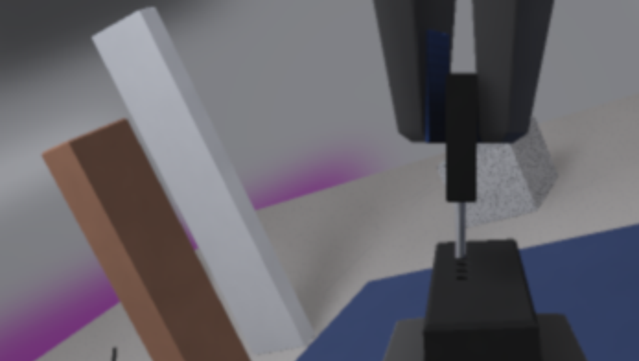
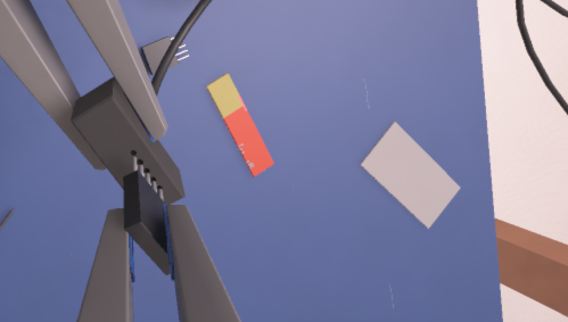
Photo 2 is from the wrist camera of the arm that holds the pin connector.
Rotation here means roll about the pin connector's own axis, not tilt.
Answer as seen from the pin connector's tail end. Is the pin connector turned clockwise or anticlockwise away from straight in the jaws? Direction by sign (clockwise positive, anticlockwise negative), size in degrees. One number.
-28.2
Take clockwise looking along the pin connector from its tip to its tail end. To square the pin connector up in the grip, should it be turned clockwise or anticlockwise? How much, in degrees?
anticlockwise, 28.2°
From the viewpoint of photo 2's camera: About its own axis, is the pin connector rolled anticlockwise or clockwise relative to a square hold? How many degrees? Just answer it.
anticlockwise, 28.2°
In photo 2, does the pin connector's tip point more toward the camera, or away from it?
away
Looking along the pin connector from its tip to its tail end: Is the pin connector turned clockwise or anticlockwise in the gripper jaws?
clockwise
